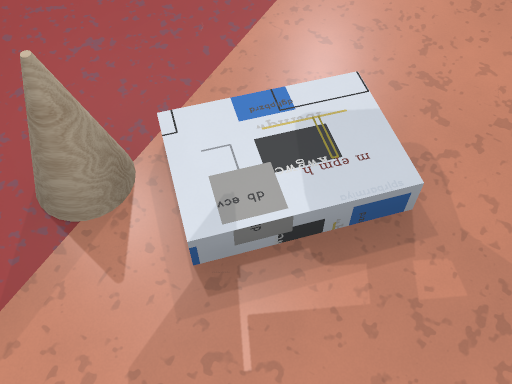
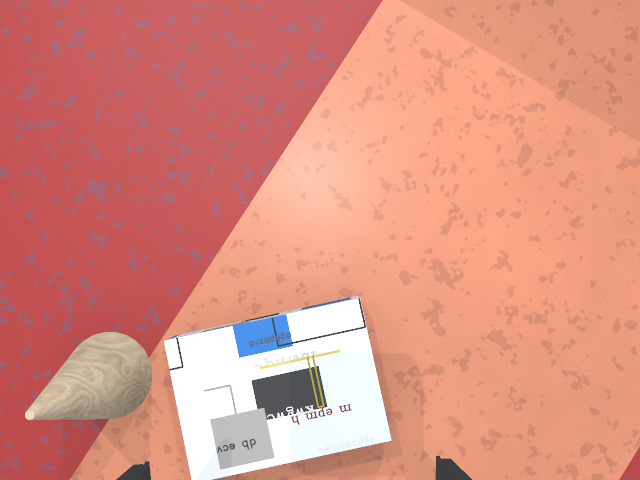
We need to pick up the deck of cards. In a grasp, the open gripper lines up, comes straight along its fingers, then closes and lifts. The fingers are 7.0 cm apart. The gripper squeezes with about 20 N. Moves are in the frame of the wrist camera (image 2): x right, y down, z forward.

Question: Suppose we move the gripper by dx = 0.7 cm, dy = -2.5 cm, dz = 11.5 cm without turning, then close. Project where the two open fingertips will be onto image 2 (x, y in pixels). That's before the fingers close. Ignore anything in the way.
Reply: (246, 313) and (395, 310)

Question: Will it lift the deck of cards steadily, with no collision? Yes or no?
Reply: No

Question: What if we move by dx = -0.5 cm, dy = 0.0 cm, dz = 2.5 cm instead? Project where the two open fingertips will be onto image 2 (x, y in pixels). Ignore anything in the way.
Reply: (164, 441) and (400, 436)

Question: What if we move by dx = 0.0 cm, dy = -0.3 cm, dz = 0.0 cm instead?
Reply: (151, 470) and (435, 465)

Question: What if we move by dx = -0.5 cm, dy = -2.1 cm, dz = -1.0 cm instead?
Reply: (116, 407) and (424, 401)
